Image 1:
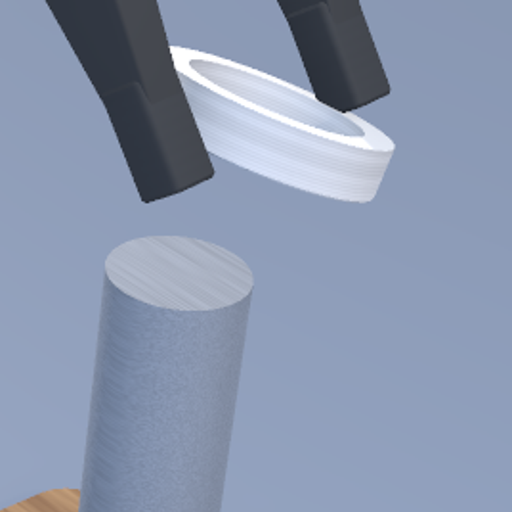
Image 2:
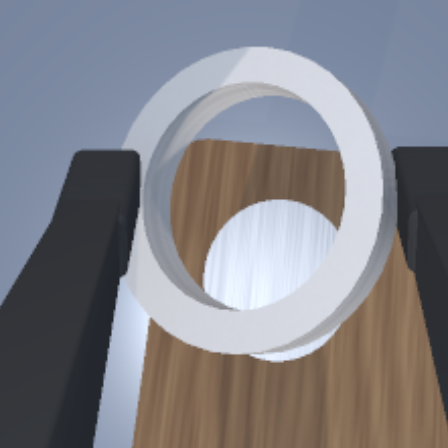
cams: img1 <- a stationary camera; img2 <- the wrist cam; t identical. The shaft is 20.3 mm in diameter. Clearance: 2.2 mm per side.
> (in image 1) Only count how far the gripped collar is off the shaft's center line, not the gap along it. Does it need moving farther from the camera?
Yes.

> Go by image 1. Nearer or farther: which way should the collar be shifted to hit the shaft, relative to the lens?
Farther

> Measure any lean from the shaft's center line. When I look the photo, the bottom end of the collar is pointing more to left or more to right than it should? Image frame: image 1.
left

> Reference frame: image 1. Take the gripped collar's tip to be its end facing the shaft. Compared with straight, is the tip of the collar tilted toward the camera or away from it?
The tip is tilted 16.3° toward the camera.

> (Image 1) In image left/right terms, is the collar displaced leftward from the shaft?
No
